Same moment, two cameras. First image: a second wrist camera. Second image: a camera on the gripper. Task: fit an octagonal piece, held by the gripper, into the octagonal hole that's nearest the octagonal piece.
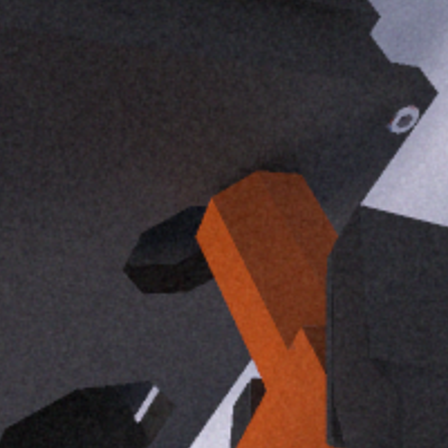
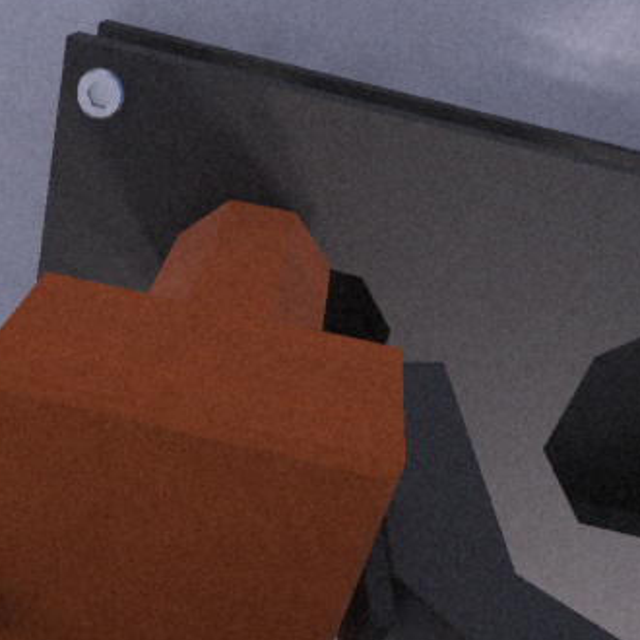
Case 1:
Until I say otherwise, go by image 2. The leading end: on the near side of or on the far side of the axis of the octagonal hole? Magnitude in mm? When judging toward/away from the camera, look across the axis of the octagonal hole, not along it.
10.9 mm to the near side
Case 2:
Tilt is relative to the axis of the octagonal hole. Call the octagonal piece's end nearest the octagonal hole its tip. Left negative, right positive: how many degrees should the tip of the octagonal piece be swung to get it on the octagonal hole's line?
-6°
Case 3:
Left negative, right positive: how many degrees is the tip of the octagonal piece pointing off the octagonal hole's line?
6°
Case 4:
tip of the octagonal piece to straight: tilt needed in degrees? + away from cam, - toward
+5°
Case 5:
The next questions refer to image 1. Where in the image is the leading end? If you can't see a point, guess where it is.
(256, 216)
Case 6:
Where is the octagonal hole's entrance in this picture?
(189, 251)
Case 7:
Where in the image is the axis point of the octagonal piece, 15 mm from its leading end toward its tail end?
(287, 275)
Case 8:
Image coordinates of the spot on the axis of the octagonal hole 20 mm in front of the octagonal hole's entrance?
(233, 339)
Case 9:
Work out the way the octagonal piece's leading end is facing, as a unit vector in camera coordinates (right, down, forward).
[-0.40, -0.71, 0.59]
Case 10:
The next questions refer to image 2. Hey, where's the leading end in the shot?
(249, 276)
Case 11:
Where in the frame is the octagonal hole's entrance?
(304, 341)
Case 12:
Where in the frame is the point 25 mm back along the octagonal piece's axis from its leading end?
(220, 366)
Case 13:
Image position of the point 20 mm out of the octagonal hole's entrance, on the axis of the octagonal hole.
(309, 407)
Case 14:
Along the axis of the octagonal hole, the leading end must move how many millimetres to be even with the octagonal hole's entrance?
1.4 mm
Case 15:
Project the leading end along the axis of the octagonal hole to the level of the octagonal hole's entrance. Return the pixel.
(249, 272)
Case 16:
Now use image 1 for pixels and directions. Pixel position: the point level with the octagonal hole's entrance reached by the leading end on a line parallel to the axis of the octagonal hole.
(253, 210)
